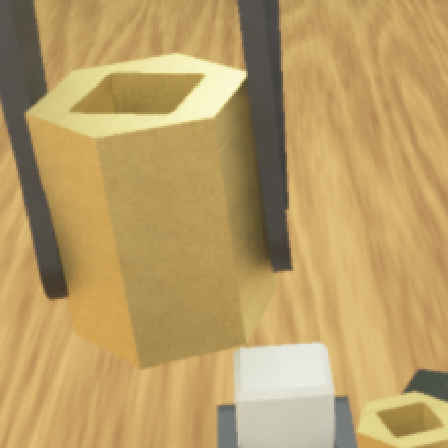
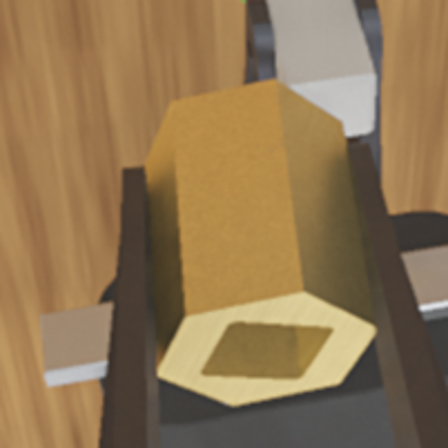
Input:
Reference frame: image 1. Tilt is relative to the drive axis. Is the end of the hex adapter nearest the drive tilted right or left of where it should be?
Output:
right
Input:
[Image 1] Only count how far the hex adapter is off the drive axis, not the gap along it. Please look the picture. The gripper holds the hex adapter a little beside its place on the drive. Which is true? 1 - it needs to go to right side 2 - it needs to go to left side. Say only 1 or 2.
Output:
1
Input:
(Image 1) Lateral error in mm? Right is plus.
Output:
-13.1 mm
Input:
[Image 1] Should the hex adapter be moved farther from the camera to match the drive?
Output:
No
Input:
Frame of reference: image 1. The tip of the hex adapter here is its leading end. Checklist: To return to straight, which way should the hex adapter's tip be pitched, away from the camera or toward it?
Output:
The tip should be pitched 2° toward the camera.
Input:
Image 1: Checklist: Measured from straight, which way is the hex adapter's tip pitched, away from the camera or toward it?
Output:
The tip is pitched 2° away from the camera.
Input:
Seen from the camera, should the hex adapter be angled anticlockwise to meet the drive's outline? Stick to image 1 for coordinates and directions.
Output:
Yes
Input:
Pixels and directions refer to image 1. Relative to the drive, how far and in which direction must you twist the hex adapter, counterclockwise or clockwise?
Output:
Twist it 19° counterclockwise.
